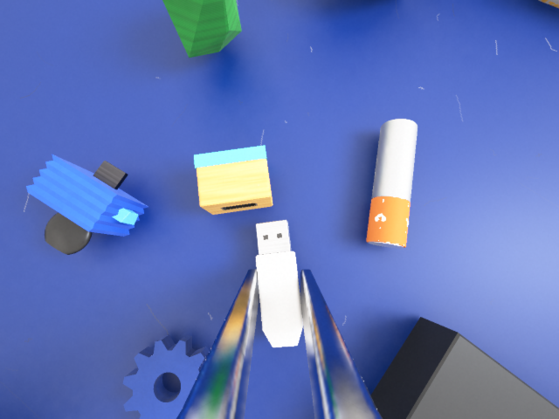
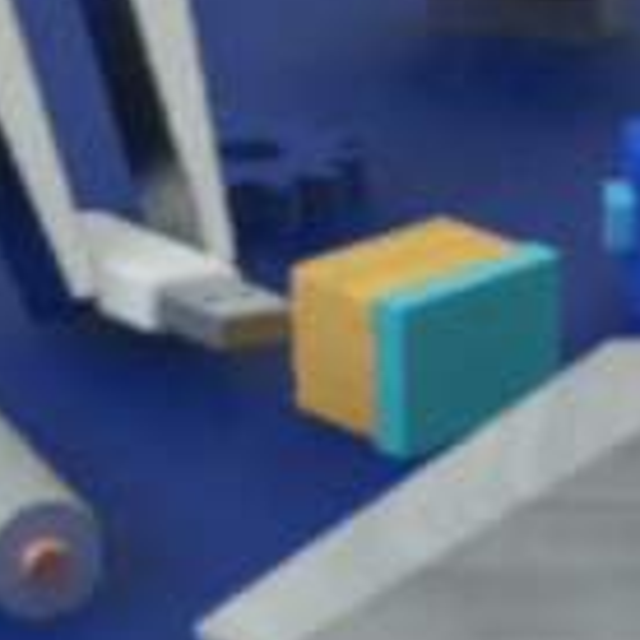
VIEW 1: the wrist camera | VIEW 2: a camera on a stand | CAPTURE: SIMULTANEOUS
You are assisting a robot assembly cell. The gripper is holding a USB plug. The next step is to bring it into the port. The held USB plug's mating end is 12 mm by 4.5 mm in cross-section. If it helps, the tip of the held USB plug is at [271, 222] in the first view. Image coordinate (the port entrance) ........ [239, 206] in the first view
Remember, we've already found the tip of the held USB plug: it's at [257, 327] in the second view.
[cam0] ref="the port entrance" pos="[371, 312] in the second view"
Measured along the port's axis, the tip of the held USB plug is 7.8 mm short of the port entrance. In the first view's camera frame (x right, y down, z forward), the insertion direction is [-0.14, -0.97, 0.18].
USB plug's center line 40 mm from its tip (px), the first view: [283, 331]
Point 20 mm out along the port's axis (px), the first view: [245, 258]
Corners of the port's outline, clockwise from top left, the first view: [221, 207], [254, 202], [256, 205], [224, 210]
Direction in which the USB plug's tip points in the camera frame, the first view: [-0.11, -0.98, 0.18]
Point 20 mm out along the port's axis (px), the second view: [262, 269]
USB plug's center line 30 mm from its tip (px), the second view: [104, 262]
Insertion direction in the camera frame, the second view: [0.76, 0.37, -0.54]
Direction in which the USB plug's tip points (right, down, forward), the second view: [0.74, 0.38, -0.56]
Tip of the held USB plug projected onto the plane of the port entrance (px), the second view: [300, 344]
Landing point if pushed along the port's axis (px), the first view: [269, 202]
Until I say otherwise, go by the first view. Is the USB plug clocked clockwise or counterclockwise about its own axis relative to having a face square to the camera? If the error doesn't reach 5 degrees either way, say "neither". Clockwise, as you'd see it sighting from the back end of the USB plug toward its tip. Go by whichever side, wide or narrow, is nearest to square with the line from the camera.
Counterclockwise
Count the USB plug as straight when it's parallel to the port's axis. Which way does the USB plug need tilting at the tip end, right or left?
Left
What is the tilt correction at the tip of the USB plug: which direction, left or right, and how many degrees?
Left, 2°
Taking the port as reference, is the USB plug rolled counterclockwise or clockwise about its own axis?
Counterclockwise
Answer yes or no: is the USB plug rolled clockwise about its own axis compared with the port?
No
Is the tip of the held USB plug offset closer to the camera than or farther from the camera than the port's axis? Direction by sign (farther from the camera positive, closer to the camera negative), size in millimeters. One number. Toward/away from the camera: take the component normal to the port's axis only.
0.2
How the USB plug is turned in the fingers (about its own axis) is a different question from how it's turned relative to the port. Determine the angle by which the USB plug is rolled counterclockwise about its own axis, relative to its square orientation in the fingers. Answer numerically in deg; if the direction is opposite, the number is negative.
9
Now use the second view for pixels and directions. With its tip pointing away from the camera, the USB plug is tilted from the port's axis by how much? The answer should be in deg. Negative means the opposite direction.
-2
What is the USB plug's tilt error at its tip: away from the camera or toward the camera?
The tip is off by 2° toward the camera.
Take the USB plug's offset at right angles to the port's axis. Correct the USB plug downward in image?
No
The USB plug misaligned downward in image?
Yes
